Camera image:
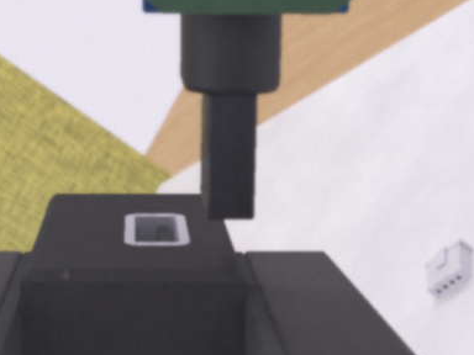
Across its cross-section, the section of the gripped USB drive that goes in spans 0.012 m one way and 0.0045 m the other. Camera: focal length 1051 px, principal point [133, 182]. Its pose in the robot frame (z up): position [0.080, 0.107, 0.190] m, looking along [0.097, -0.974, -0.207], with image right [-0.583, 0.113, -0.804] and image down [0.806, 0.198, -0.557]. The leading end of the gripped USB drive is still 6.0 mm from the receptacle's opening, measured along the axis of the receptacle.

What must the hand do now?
Move the gripped USB drive 7 mm left and 14 mm away from the camera. Then guide it straight in.

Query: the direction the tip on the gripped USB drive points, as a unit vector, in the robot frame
[0.81, -0.01, -0.59]

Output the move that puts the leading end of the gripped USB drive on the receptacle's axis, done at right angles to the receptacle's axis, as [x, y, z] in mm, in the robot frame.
[2.9, -15.3, 4.0]

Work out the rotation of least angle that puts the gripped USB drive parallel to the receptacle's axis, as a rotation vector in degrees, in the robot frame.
[0, 0, 1]

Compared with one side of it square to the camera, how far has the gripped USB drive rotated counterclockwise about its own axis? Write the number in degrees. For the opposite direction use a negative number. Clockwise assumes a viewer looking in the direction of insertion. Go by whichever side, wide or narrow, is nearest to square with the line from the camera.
5

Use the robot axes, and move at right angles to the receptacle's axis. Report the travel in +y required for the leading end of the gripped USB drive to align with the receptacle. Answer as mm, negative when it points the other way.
-15

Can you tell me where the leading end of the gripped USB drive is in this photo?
[225, 205]

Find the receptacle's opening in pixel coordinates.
[156, 229]

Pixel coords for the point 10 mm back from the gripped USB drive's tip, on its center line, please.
[227, 106]

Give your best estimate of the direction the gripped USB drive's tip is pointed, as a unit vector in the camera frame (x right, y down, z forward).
[0.00, 0.98, 0.21]

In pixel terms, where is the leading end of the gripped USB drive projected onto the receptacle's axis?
[156, 177]

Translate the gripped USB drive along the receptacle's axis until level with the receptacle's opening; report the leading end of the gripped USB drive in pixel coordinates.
[224, 264]

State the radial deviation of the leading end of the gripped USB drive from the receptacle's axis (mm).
16

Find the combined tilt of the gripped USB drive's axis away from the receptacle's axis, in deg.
1
